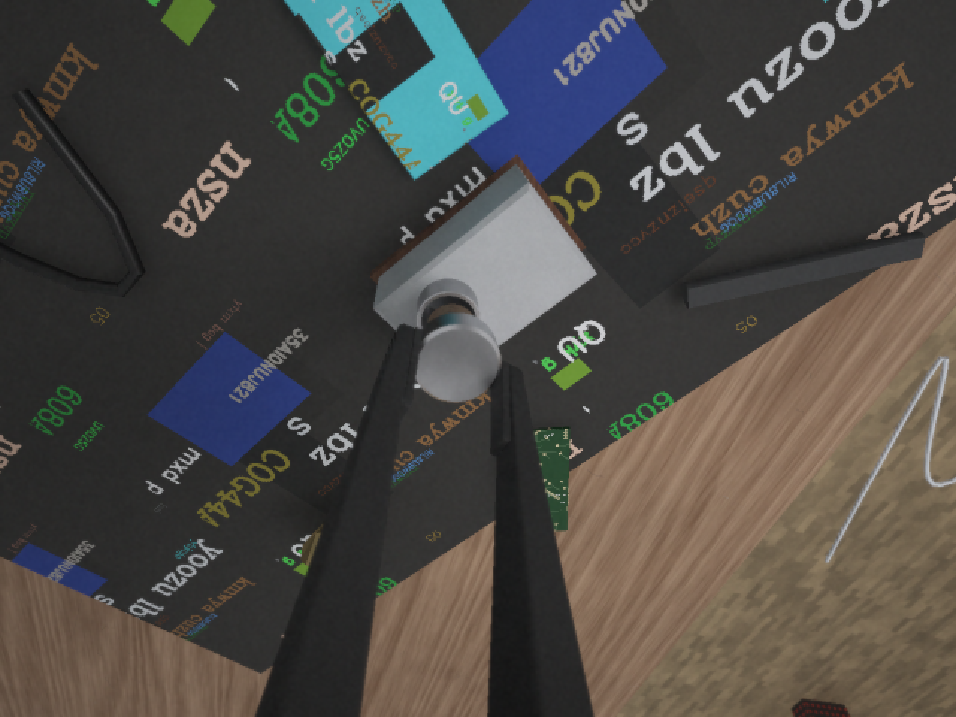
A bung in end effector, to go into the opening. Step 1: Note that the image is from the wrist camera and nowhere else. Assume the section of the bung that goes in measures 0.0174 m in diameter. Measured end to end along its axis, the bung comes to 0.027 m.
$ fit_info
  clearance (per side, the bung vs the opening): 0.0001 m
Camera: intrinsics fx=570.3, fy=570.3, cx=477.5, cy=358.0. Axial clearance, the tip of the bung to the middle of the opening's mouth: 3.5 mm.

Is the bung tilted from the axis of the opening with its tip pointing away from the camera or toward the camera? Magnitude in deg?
Away, 3°
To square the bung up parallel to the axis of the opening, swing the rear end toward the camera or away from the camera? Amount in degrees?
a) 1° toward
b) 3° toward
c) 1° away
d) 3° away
d
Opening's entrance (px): (448, 321)
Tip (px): (451, 327)
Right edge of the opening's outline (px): (476, 318)
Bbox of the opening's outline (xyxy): [421, 296, 476, 345]
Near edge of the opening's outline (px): (446, 296)
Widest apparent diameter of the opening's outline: 55 px
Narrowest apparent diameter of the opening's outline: 49 px
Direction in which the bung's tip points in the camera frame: [-0.11, -0.45, 0.89]
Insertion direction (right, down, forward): [-0.08, -0.50, 0.86]
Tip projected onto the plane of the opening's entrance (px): (450, 322)
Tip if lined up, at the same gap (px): (449, 326)
